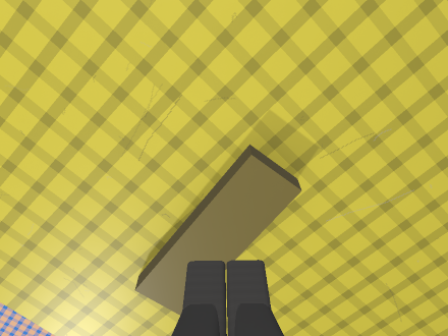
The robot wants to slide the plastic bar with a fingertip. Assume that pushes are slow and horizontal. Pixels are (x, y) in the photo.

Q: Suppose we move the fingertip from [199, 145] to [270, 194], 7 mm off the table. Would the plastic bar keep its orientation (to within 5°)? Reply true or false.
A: false
